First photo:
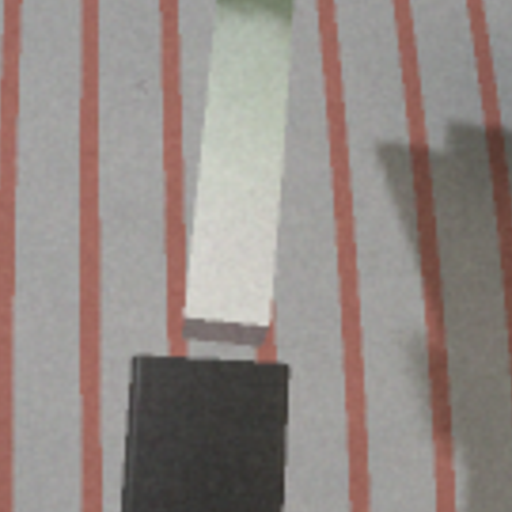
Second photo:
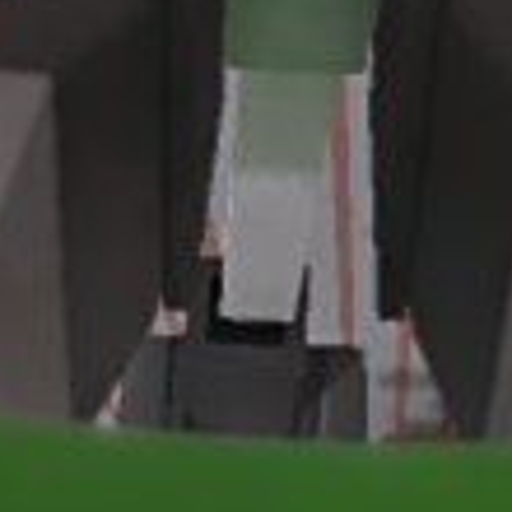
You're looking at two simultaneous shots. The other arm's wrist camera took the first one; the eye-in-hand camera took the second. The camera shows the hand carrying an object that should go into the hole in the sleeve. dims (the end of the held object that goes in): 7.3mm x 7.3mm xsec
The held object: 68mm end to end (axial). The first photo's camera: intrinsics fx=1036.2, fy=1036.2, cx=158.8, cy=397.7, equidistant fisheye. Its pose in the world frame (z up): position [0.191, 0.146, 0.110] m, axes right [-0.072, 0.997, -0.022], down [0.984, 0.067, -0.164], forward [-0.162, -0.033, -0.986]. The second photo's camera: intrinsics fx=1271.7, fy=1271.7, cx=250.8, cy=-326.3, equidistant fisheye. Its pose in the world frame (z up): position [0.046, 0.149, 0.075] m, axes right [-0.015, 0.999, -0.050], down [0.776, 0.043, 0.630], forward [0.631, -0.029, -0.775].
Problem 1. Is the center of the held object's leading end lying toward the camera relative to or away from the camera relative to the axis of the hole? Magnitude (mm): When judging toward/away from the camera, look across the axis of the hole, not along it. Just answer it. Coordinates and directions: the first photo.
Away, 0.8 mm
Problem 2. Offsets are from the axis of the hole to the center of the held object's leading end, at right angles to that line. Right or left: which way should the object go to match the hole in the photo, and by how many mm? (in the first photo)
Left, 1.0 mm
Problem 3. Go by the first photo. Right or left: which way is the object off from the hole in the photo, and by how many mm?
Right, 1.0 mm
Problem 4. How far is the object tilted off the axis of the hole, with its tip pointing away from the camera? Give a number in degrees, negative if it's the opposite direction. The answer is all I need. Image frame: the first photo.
1
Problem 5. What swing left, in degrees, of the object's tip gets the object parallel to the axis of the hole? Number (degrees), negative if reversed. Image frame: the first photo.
-2
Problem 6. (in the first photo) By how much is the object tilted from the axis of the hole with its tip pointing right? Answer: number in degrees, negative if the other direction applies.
-2
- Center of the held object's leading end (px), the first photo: (224, 332)
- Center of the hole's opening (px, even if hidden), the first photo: (209, 377)
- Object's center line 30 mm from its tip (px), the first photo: (251, 37)
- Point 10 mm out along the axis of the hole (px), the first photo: (215, 267)
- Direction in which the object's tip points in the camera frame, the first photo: [-0.11, 0.98, -0.19]
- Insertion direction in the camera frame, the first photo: [-0.07, 0.98, -0.21]
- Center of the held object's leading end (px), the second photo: (258, 287)
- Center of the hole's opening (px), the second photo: (247, 310)
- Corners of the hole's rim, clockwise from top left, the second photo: (211, 273), (288, 278), (284, 347), (204, 342)
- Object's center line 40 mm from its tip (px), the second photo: (286, 73)
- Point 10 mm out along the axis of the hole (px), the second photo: (248, 269)
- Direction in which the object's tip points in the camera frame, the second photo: [-0.05, 0.79, 0.61]
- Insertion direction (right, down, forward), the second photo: [-0.01, 0.80, 0.60]
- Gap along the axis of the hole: 4.2 mm
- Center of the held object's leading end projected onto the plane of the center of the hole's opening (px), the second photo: (257, 304)
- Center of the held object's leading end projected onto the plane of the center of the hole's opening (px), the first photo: (221, 379)
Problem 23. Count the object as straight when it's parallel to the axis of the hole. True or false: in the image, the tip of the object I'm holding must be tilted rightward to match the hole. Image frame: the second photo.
True
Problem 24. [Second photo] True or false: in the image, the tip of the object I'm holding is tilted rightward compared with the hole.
False
